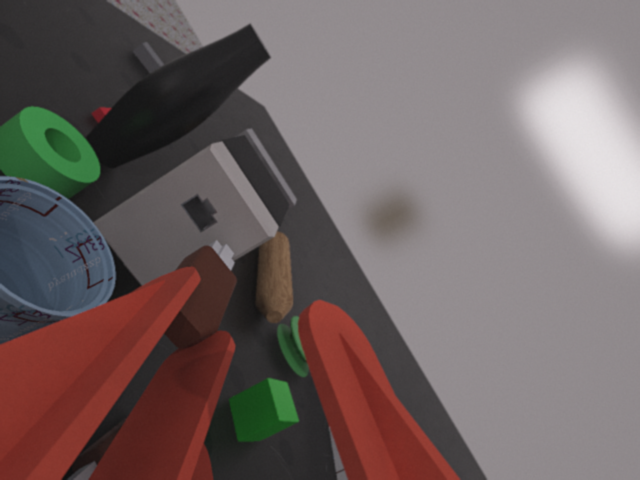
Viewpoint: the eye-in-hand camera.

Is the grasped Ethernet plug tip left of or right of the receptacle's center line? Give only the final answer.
Right
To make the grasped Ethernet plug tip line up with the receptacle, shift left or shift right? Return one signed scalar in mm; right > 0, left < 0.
-7.1
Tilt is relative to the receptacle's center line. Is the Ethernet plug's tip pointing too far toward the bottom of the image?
No
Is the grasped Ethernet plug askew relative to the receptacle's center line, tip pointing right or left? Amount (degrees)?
2° left
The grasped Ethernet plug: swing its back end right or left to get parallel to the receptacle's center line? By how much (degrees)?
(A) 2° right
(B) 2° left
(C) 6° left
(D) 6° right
B
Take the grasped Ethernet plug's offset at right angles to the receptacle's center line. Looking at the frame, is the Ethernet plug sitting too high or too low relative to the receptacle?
Too low
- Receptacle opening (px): (199, 213)
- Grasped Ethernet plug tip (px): (219, 255)
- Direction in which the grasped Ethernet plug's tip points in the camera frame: [-0.02, -0.35, 0.94]
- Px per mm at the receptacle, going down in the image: 2.5
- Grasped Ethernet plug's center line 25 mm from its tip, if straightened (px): (200, 279)
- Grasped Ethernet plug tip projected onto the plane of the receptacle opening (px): (220, 253)
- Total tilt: 4°
